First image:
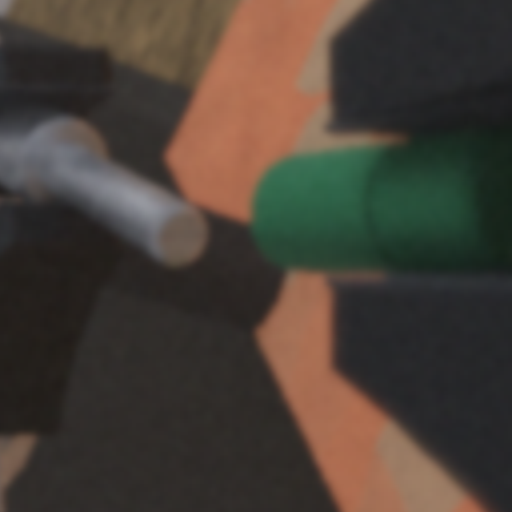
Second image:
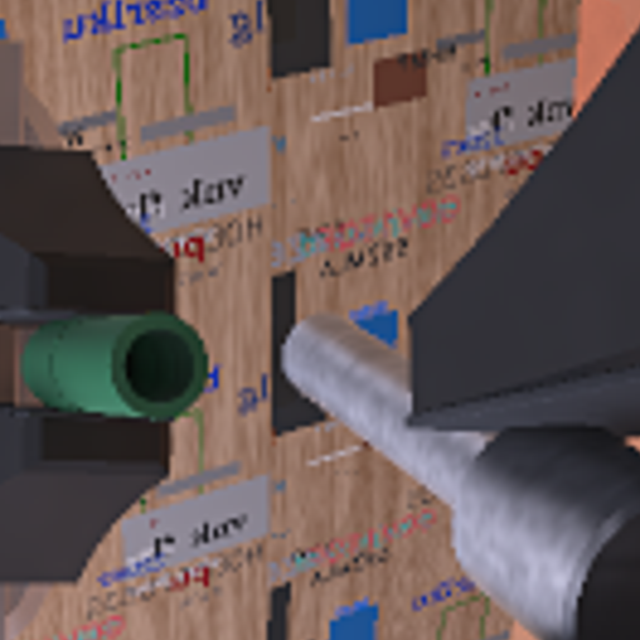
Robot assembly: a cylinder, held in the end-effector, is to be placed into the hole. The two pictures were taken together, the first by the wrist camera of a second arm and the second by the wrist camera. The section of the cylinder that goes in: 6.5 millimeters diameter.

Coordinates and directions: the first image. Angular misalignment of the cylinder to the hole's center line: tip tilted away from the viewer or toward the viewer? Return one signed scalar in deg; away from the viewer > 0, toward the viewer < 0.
1
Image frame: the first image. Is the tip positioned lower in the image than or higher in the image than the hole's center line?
Lower
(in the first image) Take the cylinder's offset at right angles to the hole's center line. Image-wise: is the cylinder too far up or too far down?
Too far down
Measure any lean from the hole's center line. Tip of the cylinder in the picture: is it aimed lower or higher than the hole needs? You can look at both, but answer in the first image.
lower
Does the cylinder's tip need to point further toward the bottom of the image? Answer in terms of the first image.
No
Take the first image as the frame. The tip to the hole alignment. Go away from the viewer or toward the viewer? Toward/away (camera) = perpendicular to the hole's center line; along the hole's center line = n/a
Toward
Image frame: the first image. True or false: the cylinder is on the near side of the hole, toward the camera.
False
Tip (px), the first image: [181, 236]
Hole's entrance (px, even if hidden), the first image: [301, 213]
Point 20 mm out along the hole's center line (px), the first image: [197, 219]
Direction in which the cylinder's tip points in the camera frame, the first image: [0.25, 0.26, -0.93]
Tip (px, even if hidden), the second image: [318, 351]
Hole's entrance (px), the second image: [160, 366]
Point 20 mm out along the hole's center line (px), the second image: [249, 368]
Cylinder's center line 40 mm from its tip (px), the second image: [597, 550]
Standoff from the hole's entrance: 28 mm
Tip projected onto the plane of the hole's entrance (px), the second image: [181, 351]
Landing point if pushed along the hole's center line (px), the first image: [322, 231]
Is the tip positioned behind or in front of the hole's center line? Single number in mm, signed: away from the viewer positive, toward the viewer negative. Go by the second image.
2
